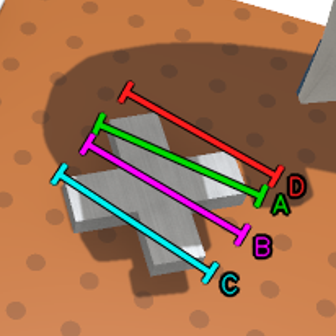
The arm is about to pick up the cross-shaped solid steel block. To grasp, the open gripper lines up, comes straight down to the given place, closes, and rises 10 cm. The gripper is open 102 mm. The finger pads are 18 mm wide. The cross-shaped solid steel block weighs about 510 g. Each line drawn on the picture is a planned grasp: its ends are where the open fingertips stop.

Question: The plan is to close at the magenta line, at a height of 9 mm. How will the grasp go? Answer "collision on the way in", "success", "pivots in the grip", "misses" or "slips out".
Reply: success
